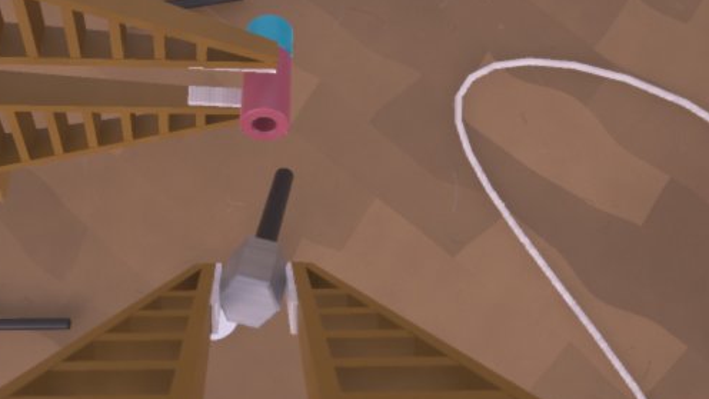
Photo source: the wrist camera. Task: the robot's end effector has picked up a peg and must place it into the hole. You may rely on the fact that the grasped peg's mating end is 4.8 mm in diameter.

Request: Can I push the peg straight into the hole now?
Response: Not yet. Tilt the peg's back end 7° right and 30° away from the camera, pivoting on its tip. Move the peg 5.4 mm left and 5.5 mm towards the camera. Then push it straight in.
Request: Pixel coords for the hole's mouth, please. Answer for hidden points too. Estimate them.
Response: (264, 126)
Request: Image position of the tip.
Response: (284, 176)
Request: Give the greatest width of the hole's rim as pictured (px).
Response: 24
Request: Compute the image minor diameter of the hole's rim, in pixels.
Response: 15
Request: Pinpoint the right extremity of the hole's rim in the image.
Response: (276, 126)
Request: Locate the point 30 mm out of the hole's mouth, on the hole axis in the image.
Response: (258, 229)
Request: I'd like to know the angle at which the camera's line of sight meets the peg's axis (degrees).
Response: 26
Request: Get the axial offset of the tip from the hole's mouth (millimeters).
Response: 11.3
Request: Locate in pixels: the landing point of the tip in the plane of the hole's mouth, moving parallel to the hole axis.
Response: (285, 140)
